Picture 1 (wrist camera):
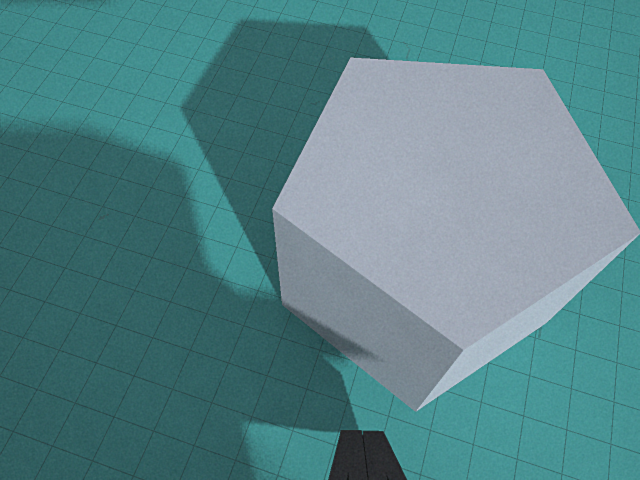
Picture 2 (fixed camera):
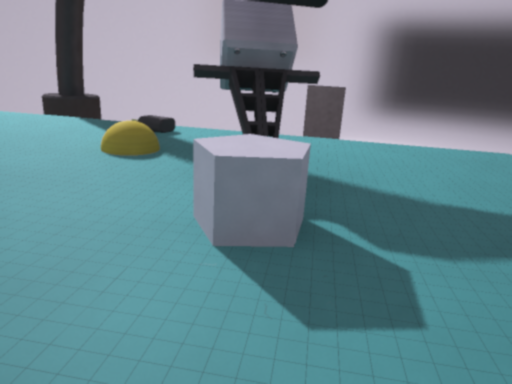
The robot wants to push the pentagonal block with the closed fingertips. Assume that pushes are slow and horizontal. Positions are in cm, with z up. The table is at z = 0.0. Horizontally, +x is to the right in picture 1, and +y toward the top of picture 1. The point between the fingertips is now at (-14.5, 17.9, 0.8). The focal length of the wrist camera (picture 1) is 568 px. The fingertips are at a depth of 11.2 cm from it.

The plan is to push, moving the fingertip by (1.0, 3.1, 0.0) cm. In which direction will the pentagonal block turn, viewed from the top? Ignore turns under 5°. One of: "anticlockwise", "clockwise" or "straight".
straight
